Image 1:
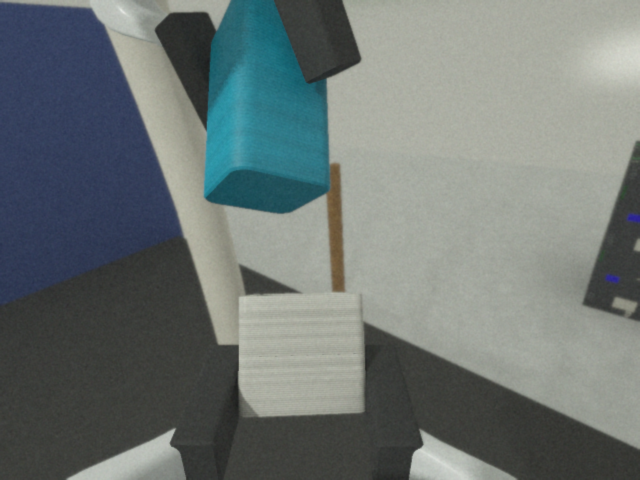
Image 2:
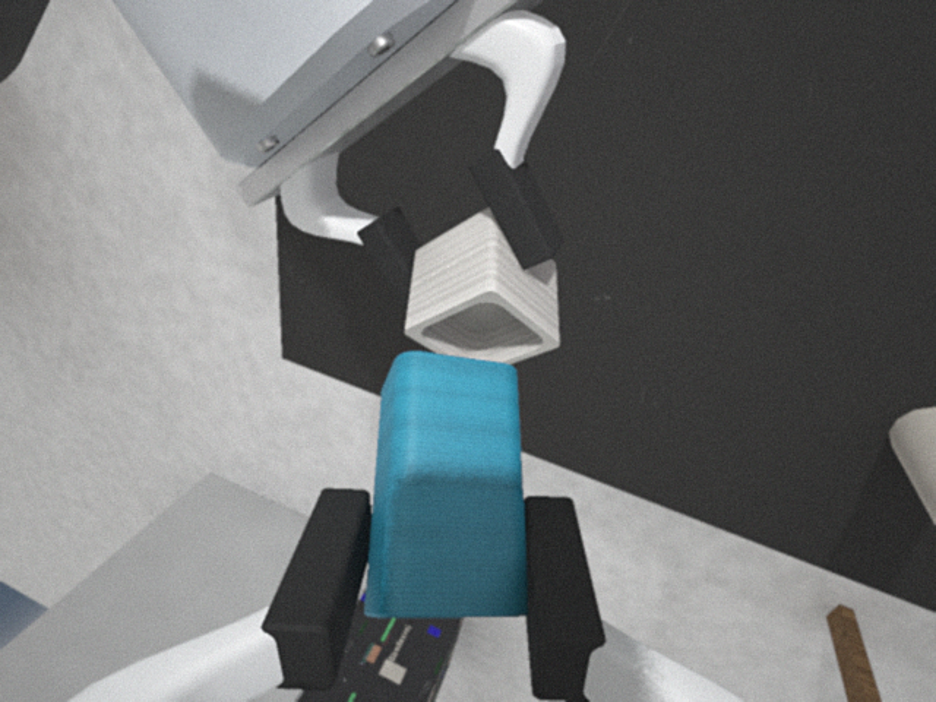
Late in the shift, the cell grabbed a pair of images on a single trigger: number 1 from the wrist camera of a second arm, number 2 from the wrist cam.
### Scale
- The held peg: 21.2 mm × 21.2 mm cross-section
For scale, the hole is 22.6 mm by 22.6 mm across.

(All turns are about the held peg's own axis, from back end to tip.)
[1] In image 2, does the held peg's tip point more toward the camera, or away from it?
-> away
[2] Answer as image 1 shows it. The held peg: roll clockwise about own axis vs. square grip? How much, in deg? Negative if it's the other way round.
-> -17.9
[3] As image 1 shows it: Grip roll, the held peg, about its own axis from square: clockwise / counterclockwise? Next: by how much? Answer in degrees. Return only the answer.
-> 17.9° counterclockwise
